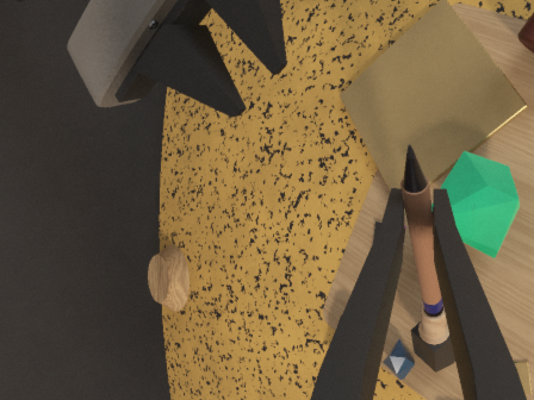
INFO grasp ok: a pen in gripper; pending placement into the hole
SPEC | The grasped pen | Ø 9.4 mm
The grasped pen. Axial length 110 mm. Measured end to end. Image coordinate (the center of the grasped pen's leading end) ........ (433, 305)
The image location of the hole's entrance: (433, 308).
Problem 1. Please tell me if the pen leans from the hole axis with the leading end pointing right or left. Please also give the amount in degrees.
3° right

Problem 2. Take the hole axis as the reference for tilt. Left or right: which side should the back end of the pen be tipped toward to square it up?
Right

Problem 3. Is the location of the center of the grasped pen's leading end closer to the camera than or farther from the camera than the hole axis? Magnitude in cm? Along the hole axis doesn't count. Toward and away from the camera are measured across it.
0.0 cm

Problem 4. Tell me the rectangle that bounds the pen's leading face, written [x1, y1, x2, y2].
[425, 299, 440, 312]

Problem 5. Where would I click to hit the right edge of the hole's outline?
(443, 307)

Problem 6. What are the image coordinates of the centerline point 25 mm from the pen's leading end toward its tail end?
(429, 281)

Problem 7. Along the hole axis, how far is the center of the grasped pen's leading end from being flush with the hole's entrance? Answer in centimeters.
0.3 cm

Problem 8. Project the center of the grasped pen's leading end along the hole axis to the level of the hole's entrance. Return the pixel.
(433, 308)
